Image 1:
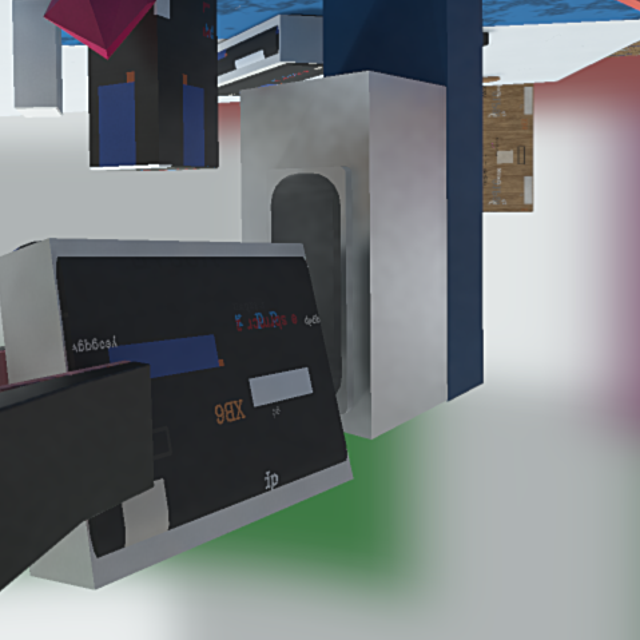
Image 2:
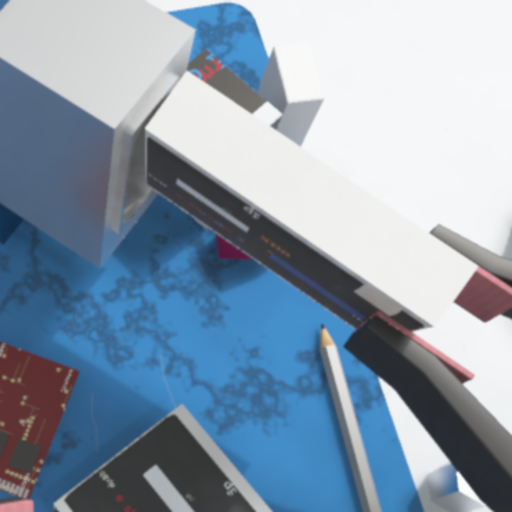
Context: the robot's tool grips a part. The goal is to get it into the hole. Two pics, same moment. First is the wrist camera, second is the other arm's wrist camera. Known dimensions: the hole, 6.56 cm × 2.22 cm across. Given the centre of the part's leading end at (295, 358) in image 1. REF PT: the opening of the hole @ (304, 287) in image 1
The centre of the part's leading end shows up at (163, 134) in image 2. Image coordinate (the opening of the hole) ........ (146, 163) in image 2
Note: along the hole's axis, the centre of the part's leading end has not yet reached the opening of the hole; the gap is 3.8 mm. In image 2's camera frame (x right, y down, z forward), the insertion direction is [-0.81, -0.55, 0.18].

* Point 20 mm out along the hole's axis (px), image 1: (264, 294)
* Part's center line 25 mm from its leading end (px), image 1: (243, 367)
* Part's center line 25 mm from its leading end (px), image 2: (230, 180)
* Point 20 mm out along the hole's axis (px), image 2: (196, 195)
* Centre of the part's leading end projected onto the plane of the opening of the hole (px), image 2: (153, 128)
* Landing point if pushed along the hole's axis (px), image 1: (303, 356)
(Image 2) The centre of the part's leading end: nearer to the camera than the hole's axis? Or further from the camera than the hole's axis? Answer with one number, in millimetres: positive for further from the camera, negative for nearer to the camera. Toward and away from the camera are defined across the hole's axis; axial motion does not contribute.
-17
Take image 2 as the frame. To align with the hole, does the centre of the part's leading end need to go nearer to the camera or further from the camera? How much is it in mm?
Further, 17 mm
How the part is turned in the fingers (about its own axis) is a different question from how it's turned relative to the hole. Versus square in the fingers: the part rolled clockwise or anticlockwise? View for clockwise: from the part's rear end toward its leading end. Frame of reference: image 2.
Anticlockwise
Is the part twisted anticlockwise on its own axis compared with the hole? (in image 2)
Yes
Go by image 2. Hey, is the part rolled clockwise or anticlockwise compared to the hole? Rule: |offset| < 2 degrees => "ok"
Anticlockwise
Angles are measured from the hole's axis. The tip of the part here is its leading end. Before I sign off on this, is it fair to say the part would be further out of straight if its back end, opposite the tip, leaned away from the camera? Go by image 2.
Yes
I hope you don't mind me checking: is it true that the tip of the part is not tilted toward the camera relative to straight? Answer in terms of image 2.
No
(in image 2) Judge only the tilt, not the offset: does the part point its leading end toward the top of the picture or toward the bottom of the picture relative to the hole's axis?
Up
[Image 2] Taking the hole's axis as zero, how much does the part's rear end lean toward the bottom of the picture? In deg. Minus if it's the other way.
2
